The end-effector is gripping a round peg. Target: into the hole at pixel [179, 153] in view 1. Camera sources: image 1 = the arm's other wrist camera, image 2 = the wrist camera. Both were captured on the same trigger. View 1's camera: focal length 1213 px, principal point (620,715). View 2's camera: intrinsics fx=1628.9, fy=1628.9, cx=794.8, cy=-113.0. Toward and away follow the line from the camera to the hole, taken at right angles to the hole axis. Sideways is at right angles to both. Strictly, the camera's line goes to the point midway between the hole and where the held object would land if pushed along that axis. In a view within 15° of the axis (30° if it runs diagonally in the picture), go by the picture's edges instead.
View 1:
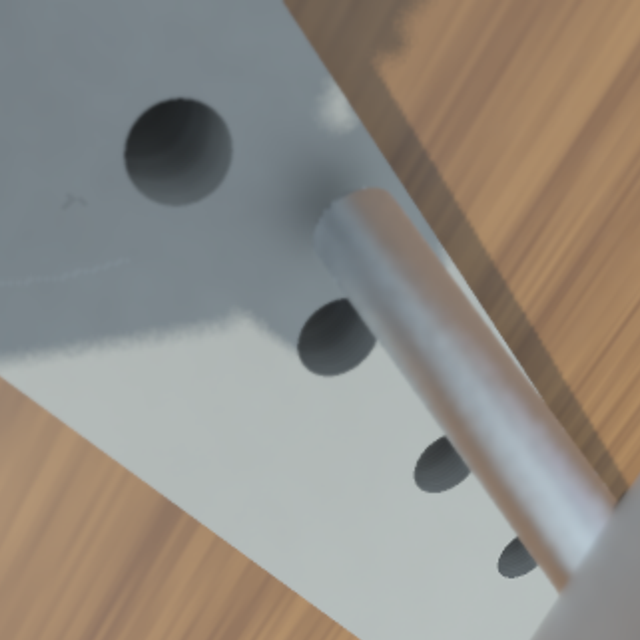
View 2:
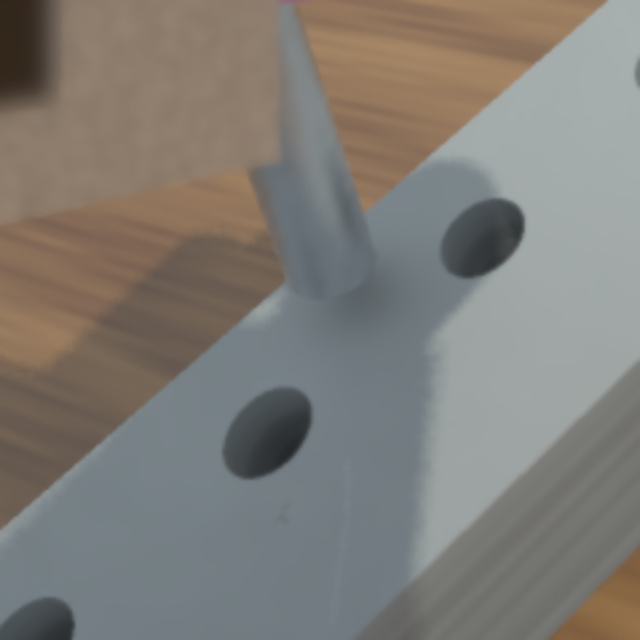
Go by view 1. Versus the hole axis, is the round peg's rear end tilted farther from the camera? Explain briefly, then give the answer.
If it were straight, the round peg would be seen about 41° from end-on
It's seen about 56° from end-on
Its rear end leans 56 - 41 = 15° farther from the camera, so its leading end points closer to the camera
Answer: Yes
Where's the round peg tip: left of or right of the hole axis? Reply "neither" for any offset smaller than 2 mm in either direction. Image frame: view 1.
Right
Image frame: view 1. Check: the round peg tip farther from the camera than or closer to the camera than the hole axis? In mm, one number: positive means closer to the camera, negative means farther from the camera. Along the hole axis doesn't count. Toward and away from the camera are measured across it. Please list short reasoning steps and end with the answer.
View 1: leading end at (349,218), hole at (179,153)
View 2: leading end at (333,270), hole at (267,432)
Let g be the gap along the axis, d the offset away from view 1's camera, and s the offset to the right in view 1
s ≈ 6.0 mm
In view 1 it looks 10.1 mm out along the axis: 0.57 g + 0.82 d - 0.05 s = 10.1
In view 2 it looks 4.8 mm out along the axis: 0.7 g - 0.08 d + 0.71 s = 4.8
Solving: g = 2.1 mm, d = 11.3 mm
Answer: -11.3
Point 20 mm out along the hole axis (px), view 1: (321,325)
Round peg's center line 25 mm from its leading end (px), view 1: (539,480)
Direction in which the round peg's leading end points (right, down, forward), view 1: [-0.57, -0.81, 0.16]
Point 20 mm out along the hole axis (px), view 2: (113,292)
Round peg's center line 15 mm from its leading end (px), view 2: (287,136)
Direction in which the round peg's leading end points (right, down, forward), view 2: [0.06, 0.80, 0.59]
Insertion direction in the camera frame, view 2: [0.31, 0.69, 0.66]
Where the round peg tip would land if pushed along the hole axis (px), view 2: (345,284)
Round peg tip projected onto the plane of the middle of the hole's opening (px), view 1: (336,203)
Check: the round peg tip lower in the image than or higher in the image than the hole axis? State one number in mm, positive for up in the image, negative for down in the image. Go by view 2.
11.5
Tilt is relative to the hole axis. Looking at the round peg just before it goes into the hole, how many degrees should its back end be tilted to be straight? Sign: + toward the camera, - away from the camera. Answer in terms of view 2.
-6°
